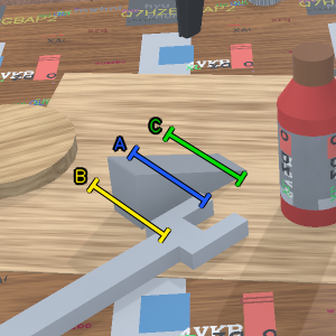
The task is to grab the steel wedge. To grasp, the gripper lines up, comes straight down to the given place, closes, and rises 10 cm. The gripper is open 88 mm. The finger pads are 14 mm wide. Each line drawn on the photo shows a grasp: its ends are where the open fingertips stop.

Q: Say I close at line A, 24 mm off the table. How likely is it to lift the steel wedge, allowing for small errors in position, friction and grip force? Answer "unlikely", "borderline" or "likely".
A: likely
